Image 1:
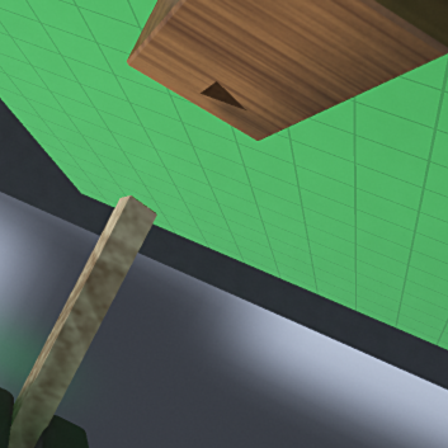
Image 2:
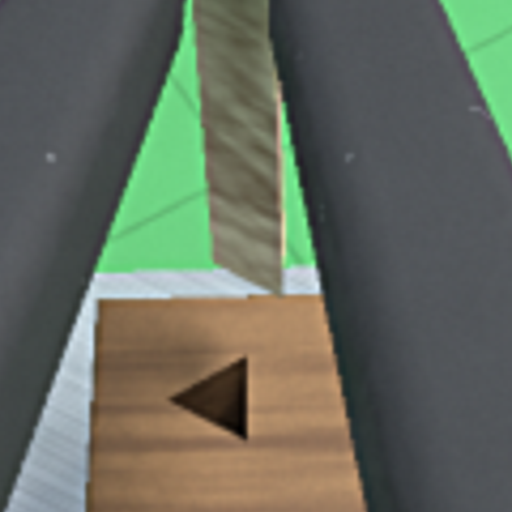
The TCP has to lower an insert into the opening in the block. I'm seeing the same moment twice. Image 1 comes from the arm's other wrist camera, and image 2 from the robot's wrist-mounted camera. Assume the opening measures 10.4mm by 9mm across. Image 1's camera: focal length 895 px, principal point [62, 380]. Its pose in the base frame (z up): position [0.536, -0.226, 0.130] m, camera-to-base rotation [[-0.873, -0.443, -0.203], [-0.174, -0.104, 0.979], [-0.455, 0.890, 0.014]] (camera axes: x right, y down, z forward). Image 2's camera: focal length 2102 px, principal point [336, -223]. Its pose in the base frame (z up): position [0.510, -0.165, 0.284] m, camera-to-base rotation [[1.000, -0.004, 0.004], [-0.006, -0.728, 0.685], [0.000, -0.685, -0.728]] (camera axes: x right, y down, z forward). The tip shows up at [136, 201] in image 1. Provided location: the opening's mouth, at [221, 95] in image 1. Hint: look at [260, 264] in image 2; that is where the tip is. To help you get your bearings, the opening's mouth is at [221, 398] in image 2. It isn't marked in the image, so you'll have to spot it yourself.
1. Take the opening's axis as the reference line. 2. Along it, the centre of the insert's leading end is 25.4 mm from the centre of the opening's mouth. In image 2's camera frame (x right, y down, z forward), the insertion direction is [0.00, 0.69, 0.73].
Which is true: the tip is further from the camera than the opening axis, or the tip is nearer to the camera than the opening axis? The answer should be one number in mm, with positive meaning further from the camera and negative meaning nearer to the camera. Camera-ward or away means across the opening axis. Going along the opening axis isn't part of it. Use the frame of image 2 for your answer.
1
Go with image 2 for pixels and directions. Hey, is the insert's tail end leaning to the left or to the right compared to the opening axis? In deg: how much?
0°
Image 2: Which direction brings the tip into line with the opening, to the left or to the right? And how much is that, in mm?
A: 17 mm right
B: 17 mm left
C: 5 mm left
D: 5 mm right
C
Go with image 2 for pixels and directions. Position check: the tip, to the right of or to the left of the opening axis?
Right
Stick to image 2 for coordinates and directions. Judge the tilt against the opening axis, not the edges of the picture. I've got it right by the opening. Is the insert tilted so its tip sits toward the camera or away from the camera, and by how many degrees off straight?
Tip toward the camera, 2°
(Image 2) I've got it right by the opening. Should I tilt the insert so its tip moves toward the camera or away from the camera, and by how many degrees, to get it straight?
Tip away from the camera, 2°
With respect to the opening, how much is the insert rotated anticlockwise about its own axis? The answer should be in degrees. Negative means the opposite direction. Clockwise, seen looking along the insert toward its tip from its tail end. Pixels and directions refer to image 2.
-2
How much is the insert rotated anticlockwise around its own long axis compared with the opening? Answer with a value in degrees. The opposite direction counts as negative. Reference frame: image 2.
-2
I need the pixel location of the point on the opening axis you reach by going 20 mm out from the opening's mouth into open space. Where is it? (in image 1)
[173, 188]
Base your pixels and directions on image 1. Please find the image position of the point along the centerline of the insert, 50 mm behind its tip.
[18, 430]
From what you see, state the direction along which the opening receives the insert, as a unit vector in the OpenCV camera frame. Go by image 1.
[0.45, -0.89, -0.01]
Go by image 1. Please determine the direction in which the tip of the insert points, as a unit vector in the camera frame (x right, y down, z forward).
[0.46, -0.89, -0.06]
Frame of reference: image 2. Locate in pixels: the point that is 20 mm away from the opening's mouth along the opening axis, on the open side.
[213, 306]
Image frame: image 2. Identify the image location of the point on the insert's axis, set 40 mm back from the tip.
[247, 12]
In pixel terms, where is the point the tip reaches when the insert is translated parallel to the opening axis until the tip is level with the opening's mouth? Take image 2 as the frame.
[266, 384]
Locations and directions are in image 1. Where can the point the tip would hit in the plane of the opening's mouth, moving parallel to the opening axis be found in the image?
[196, 84]
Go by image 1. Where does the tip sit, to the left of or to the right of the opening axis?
Left
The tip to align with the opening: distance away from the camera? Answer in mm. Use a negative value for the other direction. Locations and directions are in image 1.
-1
